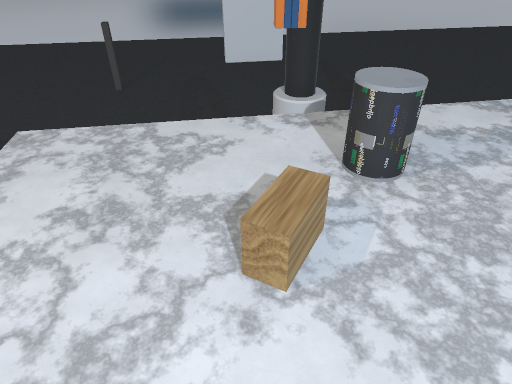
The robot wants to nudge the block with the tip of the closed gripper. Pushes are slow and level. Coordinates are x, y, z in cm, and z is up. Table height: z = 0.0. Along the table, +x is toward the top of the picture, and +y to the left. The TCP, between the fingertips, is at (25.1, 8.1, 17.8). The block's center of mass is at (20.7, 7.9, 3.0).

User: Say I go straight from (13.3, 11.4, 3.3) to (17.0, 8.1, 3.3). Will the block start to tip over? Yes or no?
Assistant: No
